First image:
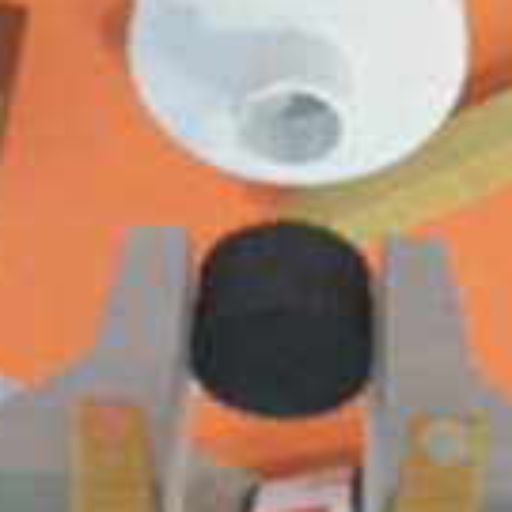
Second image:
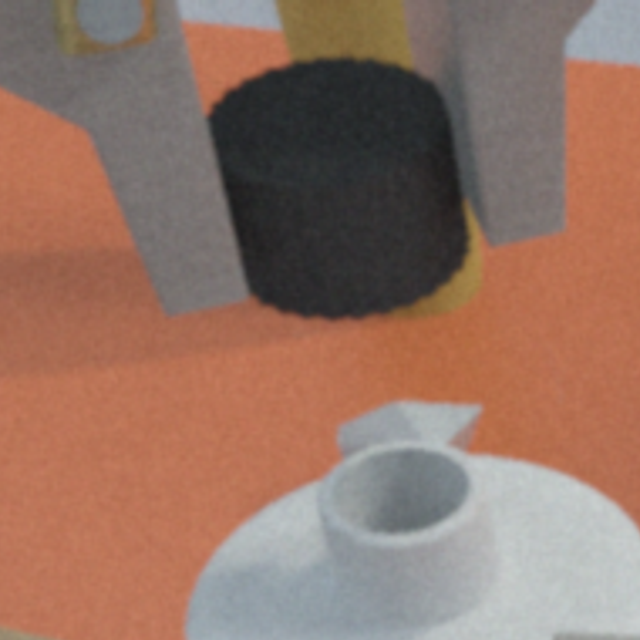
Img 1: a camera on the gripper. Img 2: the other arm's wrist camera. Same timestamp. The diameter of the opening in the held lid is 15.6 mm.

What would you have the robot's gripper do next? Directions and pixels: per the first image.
It's lined up and straight, so push it straight on.
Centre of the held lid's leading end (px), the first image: (285, 280)
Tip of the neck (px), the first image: (293, 129)
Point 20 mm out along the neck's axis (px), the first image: (287, 246)
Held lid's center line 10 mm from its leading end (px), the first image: (281, 349)
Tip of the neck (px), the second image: (401, 490)
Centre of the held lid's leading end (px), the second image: (352, 251)
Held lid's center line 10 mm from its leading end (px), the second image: (330, 146)
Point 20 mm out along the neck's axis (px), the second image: (363, 306)
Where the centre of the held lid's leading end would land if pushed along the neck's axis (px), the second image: (400, 489)
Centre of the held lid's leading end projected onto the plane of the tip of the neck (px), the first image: (293, 128)
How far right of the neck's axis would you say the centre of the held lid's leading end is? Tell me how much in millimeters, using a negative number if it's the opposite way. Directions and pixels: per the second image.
0.0
